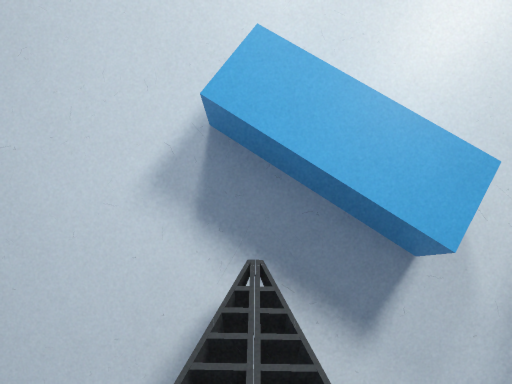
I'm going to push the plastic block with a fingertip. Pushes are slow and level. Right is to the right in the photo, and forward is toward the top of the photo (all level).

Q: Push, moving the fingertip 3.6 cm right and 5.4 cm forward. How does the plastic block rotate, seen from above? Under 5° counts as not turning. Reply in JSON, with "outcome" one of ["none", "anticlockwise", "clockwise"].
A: {"outcome": "none"}

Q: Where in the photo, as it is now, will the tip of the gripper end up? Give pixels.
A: (333, 147)

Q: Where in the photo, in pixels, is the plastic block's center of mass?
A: (337, 140)
